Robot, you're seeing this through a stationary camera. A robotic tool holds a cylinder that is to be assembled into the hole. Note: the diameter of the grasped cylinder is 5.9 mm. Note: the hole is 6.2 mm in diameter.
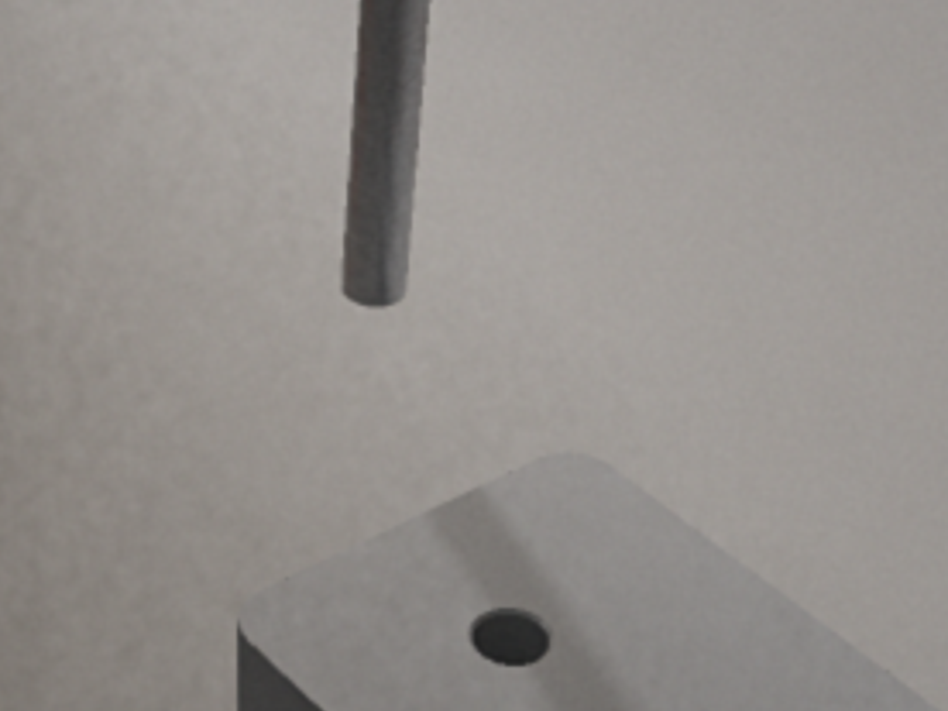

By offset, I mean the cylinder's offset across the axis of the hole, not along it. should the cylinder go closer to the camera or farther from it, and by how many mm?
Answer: closer to the camera, 35.3 mm
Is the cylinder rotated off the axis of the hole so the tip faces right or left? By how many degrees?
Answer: 2° left
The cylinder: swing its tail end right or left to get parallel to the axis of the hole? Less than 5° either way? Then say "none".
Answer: none
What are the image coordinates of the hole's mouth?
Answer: (511, 636)
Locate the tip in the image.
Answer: (373, 289)
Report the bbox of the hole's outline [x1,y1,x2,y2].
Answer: [472, 610, 550, 663]
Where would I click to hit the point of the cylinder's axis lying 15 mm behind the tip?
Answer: (384, 144)
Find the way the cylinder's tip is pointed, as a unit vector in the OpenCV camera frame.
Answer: [-0.03, 0.85, 0.53]
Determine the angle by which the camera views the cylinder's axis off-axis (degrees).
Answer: 57
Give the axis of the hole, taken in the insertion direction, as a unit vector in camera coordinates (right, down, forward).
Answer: [0.00, 0.84, 0.54]
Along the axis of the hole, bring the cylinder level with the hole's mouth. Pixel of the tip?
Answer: (370, 368)
